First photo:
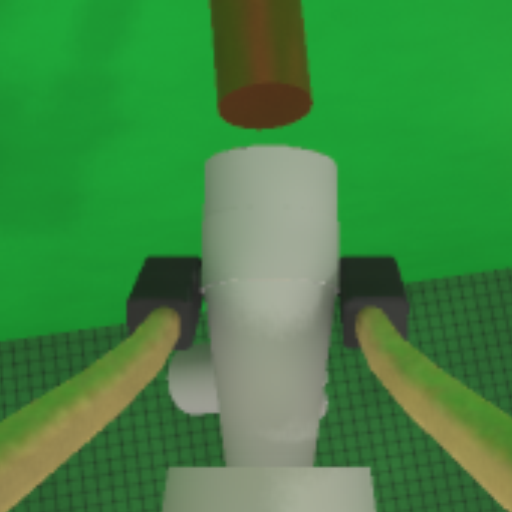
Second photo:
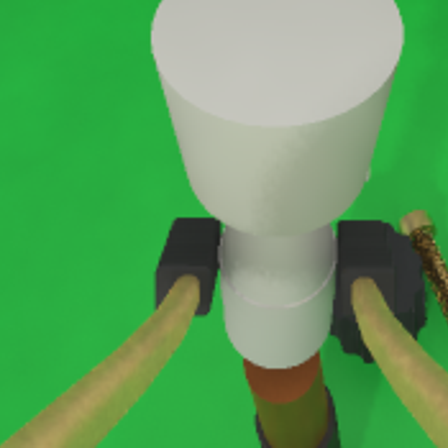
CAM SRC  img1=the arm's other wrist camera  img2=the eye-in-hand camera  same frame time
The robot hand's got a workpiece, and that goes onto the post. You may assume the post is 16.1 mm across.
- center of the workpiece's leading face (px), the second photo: (278, 311)

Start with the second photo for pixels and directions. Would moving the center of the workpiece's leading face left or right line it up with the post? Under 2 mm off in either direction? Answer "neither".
neither
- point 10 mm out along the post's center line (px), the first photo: (270, 160)

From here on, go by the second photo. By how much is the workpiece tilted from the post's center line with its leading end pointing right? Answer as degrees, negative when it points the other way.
-7

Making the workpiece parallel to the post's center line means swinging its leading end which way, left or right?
right
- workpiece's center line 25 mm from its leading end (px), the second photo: (278, 239)
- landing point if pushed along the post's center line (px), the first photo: (266, 123)
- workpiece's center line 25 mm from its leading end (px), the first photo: (270, 308)

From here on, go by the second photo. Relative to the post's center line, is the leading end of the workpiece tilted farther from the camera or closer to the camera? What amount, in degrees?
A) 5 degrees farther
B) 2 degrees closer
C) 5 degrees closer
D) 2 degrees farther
C
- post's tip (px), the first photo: (265, 107)
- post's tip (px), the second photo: (281, 358)
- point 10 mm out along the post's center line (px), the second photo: (276, 339)

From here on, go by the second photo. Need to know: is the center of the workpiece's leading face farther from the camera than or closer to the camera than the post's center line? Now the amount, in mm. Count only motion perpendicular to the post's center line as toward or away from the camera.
5.8 mm farther

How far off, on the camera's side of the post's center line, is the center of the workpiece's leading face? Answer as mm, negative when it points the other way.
-5.8
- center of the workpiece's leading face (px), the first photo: (270, 166)
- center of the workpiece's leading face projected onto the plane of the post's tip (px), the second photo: (281, 327)

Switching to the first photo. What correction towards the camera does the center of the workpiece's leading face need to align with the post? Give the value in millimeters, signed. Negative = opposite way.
6.0

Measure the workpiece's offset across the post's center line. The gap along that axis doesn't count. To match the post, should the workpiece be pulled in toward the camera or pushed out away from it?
Pulled in
